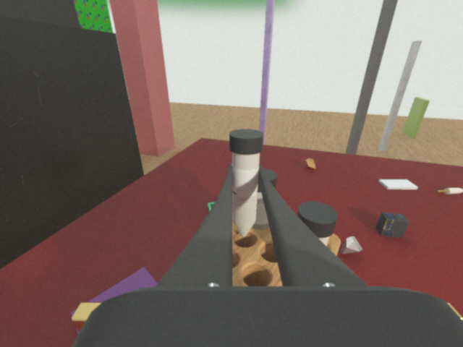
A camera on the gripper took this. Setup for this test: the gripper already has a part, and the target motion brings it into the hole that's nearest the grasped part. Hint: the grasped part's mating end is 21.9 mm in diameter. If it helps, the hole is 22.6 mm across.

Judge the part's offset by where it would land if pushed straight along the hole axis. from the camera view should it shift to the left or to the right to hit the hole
to the right
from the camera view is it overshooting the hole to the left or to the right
to the left
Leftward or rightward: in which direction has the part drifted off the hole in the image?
Leftward
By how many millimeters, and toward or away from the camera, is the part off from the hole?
2.6 mm away from the camera.
